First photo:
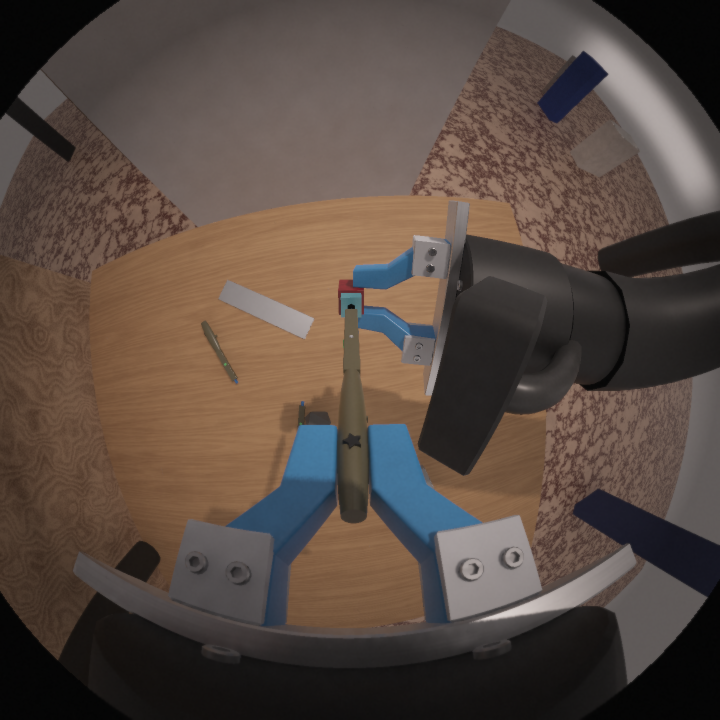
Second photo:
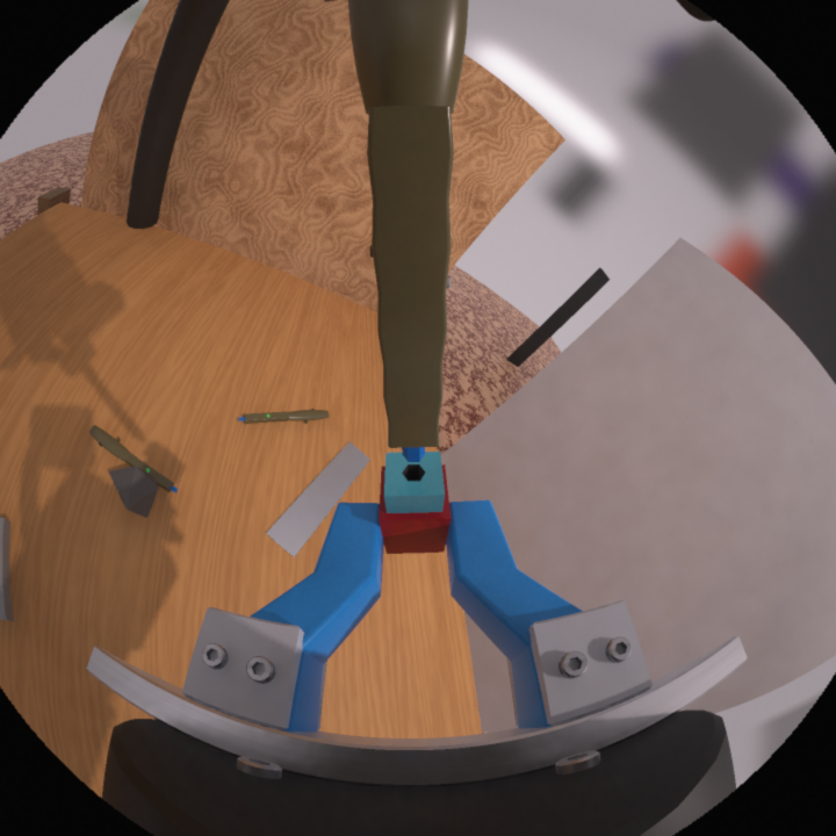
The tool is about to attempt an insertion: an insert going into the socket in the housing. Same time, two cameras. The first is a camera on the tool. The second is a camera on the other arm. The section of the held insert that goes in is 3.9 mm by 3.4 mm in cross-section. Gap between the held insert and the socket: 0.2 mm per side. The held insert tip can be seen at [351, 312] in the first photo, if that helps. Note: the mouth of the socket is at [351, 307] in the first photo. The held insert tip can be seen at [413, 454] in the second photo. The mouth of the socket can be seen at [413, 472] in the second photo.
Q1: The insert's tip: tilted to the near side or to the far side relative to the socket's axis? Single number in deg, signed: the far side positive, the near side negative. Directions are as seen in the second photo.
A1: 0

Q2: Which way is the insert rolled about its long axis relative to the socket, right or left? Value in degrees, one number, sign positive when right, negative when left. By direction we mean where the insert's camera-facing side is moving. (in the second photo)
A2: 0

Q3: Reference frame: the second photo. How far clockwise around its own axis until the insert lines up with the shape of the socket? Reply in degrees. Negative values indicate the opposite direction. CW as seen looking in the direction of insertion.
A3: 0
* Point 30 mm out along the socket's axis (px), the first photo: [351, 339]
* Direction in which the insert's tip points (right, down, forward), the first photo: [-0.02, -0.57, 0.82]
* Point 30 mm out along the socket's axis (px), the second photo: [412, 320]
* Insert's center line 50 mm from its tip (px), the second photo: [409, 101]
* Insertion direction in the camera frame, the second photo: [0.01, 0.73, 0.68]
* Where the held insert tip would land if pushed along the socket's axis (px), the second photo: [413, 472]
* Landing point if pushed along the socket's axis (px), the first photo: [351, 307]
